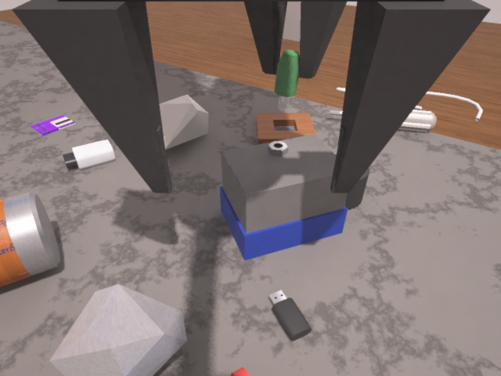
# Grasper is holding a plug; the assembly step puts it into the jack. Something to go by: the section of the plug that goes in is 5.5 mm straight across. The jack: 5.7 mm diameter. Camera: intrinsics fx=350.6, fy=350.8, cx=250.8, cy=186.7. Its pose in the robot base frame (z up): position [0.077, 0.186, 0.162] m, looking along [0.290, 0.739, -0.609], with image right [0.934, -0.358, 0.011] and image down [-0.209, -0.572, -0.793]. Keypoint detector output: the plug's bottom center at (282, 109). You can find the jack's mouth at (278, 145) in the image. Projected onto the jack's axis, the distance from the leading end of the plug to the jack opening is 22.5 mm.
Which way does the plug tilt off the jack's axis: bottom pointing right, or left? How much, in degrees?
left, 4 deg

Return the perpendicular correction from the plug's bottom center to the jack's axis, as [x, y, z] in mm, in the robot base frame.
[-1.7, -1.3, 0.0]

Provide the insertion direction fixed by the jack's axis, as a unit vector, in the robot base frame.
[0.00, 0.00, -1.00]

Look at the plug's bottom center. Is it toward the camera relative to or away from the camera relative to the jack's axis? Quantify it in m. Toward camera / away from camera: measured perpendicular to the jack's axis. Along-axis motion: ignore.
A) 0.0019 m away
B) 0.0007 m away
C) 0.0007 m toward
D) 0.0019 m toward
A

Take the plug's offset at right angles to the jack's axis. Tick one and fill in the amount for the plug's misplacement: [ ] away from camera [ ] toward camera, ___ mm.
Away from camera, 1.9 mm

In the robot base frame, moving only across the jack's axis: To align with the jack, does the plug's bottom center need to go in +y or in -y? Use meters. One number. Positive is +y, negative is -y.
-0.0013

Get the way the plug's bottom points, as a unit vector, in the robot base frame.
[-0.05, 0.08, -1.00]

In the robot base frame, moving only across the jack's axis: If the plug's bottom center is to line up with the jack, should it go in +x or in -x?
-x

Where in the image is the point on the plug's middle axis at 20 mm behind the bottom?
(287, 76)

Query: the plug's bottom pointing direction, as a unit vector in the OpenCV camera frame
[-0.08, 0.76, 0.65]

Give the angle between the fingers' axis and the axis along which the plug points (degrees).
15 deg

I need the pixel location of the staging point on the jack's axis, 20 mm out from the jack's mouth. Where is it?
(280, 115)

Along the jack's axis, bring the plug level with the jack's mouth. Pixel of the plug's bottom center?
(279, 144)

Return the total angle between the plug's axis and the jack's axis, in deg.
5 deg
